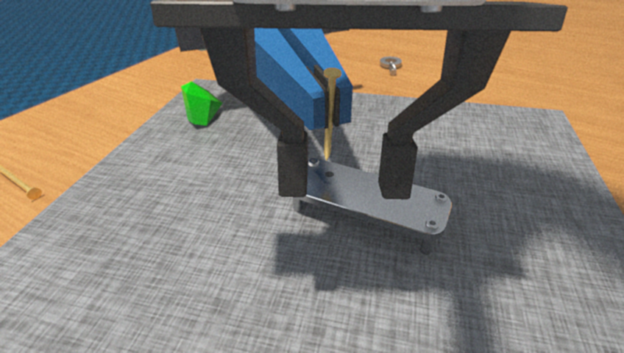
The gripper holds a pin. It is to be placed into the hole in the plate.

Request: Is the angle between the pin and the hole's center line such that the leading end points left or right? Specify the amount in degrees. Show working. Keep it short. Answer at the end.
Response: Leading end at [326, 160]
30 mm back along its center line: [330, 110]
If it were straight, that would be at [326, 105]
The difference has a component of 3.2 px right
At about 2.27 px/mm, that's 3.2 / 2.27 = 1.4 mm
Its top leans asin(1.4 / 30) = 3° that way, so its leading end points left
Answer: 3 degrees left

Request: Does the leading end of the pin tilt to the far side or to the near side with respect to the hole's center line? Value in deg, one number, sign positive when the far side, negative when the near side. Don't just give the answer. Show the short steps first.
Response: Leading end at [326, 160]
30 mm back along its center line: [330, 110]
If it were straight, that would be at [326, 105]
The difference has a component of 3.9 px to the near side
At about 1.08 px/mm, that's 3.9 / 1.08 = 3.6 mm
Its top leans asin(3.6 / 30) = 7° that way, so its leading end points to the far side
Answer: 7
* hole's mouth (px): [329, 174]
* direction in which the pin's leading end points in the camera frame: [-0.02, 0.70, 0.71]
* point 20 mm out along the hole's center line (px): [329, 141]
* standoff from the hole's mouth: 10.6 mm
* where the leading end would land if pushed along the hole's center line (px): [326, 177]
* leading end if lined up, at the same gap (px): [329, 157]
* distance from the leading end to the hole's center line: 2.8 mm
